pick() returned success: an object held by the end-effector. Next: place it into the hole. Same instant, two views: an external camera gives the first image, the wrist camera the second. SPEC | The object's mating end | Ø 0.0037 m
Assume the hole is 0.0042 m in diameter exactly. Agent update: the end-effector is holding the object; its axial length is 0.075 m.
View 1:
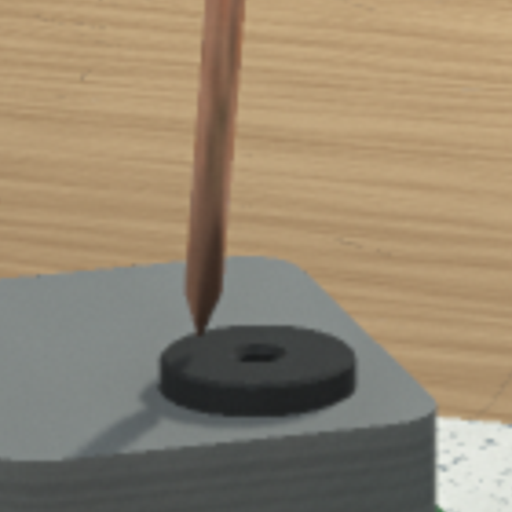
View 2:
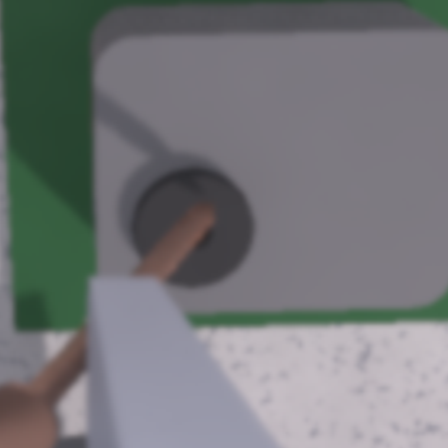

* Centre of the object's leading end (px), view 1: (199, 335)
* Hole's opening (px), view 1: (257, 353)
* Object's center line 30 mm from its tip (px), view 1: (219, 78)
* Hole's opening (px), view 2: (194, 232)
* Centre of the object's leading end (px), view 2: (211, 204)
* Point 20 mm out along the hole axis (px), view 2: (207, 280)
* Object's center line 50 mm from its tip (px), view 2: (101, 328)
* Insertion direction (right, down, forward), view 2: [-0.02, -0.37, 0.93]
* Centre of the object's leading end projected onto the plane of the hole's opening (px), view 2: (210, 201)
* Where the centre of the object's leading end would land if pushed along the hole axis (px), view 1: (200, 350)

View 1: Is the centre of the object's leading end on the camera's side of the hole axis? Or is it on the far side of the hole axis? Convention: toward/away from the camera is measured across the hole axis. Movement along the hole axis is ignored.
Far side

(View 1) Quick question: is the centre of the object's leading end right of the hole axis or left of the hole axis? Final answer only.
Left

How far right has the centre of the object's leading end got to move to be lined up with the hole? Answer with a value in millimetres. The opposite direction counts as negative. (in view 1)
5

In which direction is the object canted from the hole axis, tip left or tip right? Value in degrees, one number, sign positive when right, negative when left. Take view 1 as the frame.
-4

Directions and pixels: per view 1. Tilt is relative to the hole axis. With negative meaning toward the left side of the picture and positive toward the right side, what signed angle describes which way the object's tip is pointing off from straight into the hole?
-4°

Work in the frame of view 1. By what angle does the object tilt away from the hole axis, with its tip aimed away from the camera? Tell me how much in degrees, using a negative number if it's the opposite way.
20

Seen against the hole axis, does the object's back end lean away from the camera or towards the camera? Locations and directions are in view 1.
Towards

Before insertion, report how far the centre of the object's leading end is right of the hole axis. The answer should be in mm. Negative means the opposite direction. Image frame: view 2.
4
